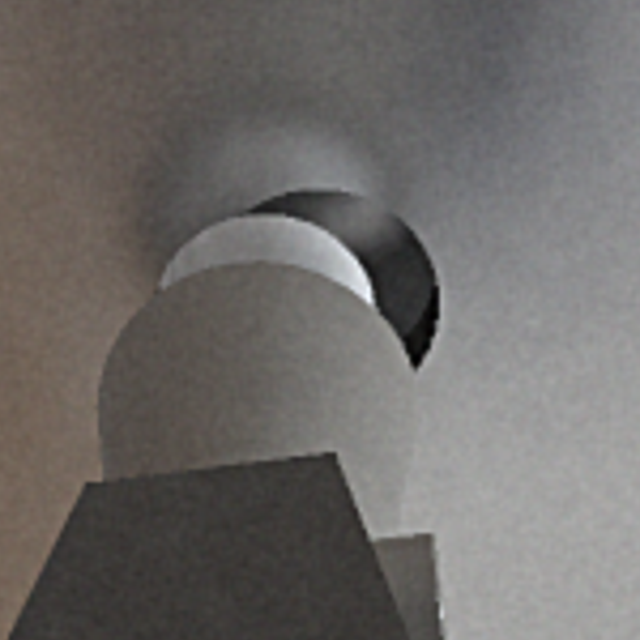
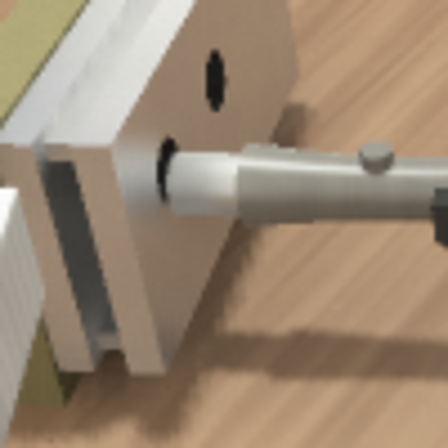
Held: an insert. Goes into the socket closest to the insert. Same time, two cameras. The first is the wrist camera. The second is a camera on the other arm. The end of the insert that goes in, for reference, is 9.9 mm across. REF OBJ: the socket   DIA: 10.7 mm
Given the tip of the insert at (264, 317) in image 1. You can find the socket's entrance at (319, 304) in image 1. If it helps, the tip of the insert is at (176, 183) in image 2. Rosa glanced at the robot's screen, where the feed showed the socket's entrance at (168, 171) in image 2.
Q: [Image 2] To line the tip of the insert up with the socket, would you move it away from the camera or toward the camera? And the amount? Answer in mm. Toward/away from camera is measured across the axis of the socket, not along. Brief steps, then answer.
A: Image 2: tip at (176, 183), socket at (168, 171)
Image 1: tip at (264, 317), socket at (319, 304)
Let g be the gap along the axis, d the offset away from image 2's camera, and s the offset downward in image 2
s ≈ 2.0 mm
In image 2 it looks 1.2 mm out along the axis: 0.94 g + 0.34 d = 1.2
In image 1 it looks 0.7 mm out along the axis: 0.33 g + 0.85 d - 0.4 s = 0.7
Solving: g = 0.7 mm, d = 1.5 mm
So: 1.5 mm toward
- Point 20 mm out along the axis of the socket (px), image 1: (313, 474)
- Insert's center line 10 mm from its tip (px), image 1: (259, 398)
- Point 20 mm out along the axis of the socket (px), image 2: (292, 173)
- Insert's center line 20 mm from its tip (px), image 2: (299, 186)
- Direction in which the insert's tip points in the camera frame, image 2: [-0.99, -0.03, 0.14]
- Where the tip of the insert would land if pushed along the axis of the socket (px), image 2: (171, 183)
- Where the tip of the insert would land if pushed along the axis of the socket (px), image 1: (265, 311)
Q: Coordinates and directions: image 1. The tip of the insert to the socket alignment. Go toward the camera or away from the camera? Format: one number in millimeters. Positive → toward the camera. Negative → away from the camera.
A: +0.5
